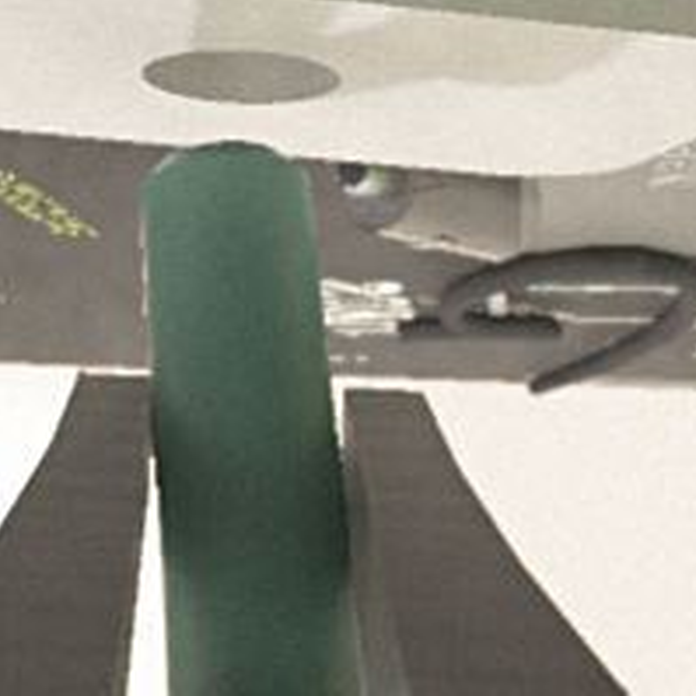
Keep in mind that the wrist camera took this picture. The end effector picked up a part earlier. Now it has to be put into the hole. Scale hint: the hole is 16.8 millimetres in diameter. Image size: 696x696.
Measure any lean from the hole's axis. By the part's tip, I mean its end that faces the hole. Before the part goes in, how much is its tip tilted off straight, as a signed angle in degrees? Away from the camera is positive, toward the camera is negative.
+9°

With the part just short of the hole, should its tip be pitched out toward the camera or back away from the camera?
Out toward the camera

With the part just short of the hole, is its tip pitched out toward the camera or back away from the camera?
Back away from the camera

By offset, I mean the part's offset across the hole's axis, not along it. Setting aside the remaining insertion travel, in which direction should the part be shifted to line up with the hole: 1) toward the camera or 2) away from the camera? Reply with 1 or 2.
1

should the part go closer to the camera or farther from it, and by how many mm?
closer to the camera, 3.5 mm

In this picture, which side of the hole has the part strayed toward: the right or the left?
It has strayed toward the left.

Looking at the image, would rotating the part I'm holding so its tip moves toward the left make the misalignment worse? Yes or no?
Yes

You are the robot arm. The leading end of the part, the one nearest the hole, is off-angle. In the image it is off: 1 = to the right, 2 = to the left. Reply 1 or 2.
2

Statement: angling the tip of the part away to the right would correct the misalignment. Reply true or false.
true
